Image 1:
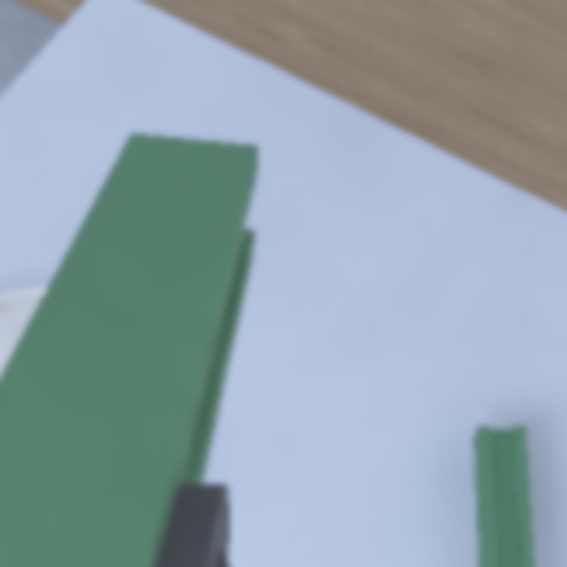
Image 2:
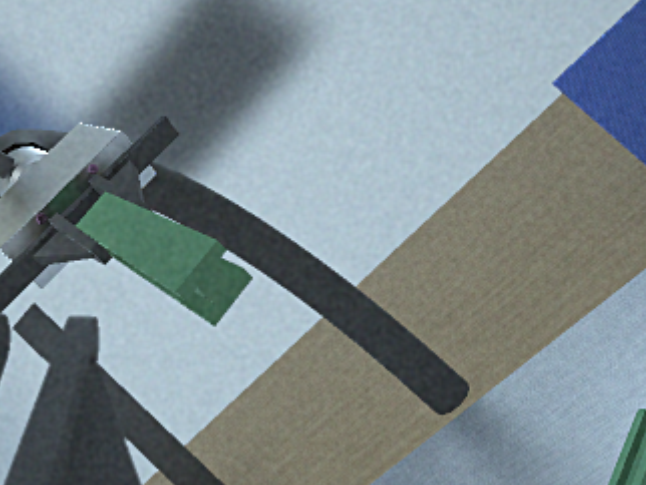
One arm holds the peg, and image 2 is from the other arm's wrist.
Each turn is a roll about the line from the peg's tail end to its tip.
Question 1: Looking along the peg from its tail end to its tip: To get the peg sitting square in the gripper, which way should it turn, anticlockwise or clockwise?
anticlockwise
